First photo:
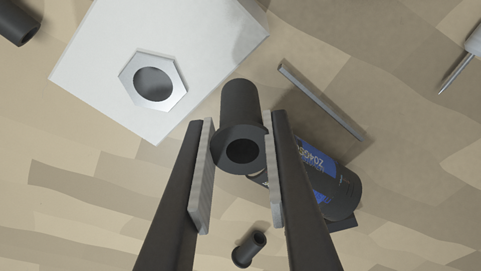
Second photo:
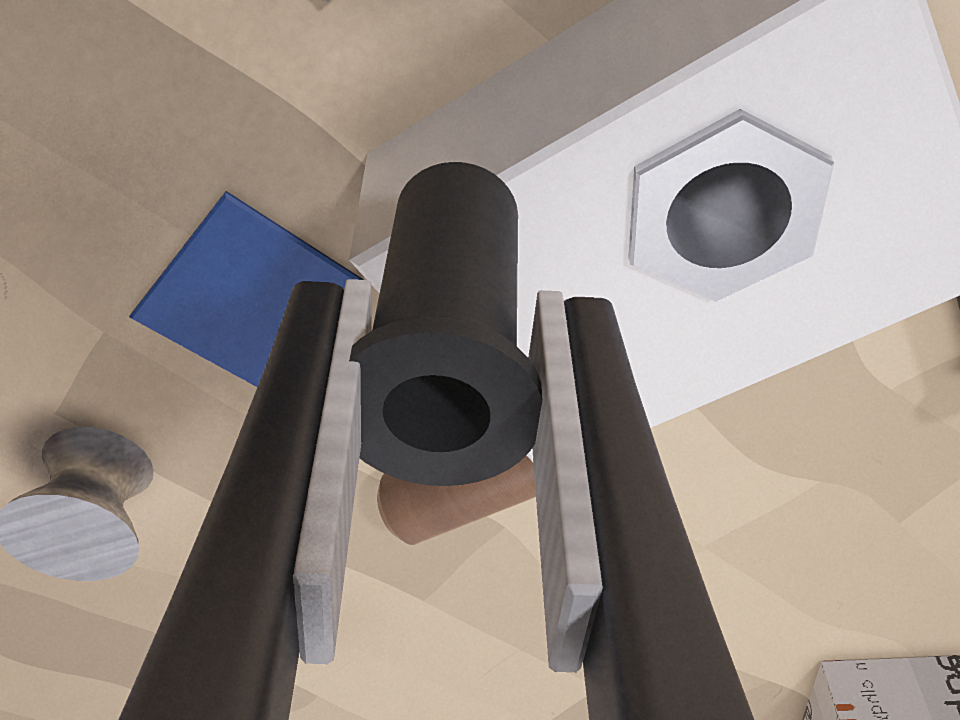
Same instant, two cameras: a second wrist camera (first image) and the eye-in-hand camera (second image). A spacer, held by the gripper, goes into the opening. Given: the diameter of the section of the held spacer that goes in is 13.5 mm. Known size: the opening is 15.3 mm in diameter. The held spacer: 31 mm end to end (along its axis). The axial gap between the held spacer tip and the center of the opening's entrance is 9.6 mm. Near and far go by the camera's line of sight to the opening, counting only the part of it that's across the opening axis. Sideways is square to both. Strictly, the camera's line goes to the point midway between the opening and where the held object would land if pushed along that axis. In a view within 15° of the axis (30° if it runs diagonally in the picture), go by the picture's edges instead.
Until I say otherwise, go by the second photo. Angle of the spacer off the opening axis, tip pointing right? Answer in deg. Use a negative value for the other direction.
2

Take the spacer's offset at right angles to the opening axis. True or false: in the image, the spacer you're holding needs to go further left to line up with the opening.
False

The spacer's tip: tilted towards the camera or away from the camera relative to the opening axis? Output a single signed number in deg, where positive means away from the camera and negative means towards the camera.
1

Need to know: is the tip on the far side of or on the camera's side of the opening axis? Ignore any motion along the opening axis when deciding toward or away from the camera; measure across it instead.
camera's side

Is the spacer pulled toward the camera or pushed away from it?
pulled
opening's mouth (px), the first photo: (153, 84)
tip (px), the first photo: (239, 95)
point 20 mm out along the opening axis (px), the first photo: (137, 113)
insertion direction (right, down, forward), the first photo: [-0.01, -0.62, 0.79]
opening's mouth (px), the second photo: (728, 217)
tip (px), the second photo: (457, 216)
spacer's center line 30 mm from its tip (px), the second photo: (437, 405)
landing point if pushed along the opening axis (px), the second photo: (458, 172)
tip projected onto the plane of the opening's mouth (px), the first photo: (240, 82)
